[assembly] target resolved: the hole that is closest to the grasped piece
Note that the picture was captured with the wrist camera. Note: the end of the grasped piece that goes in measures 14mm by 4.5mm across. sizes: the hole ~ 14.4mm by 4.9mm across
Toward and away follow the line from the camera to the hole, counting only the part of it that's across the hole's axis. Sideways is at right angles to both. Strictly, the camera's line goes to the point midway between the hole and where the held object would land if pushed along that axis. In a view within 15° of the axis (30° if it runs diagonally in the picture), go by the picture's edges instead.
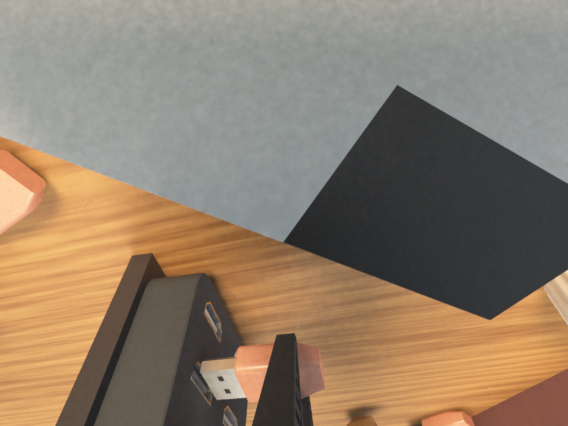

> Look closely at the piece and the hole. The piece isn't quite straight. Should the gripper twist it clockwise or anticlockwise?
anticlockwise
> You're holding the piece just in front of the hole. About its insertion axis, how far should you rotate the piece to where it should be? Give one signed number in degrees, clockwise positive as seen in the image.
-3°
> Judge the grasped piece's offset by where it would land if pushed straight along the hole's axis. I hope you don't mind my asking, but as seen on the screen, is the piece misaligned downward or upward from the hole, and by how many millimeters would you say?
Upward, 0.8 mm
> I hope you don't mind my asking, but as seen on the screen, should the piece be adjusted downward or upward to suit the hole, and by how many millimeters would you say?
Downward, 0.8 mm
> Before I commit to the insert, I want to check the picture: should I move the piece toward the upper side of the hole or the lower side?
Move it toward the lower side in the picture.
